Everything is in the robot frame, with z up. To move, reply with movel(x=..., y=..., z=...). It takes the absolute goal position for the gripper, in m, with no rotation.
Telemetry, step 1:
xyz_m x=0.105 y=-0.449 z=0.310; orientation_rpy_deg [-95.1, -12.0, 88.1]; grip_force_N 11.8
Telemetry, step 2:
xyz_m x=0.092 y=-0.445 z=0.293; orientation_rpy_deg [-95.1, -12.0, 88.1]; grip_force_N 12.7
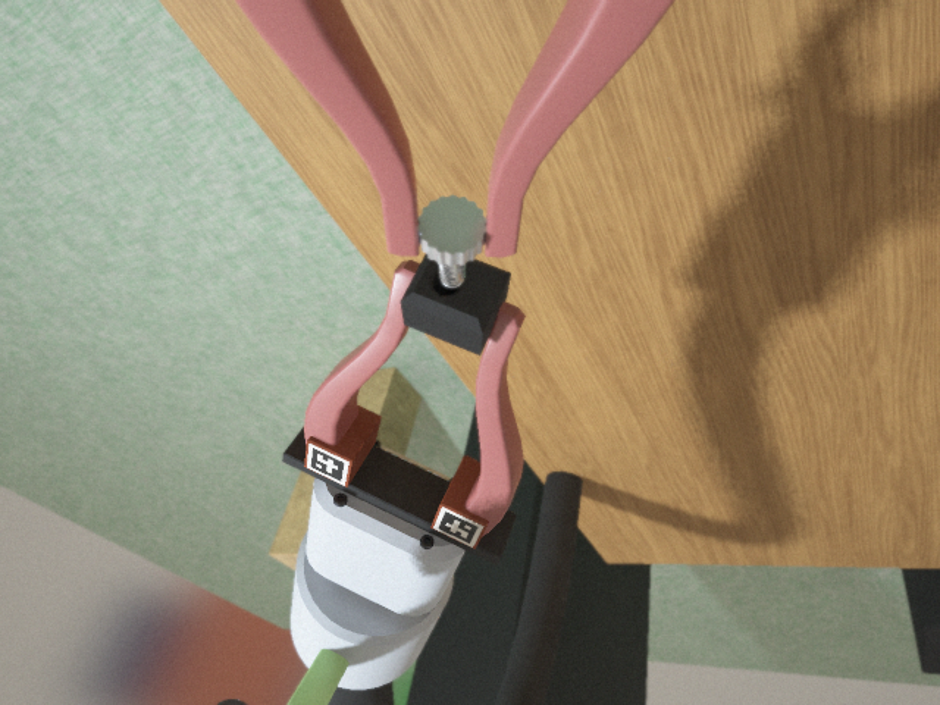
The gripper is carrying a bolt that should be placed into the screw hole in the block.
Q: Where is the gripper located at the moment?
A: x=0.092 y=-0.445 z=0.293
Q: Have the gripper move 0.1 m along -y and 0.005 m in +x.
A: movel(x=0.097, y=-0.545, z=0.293)
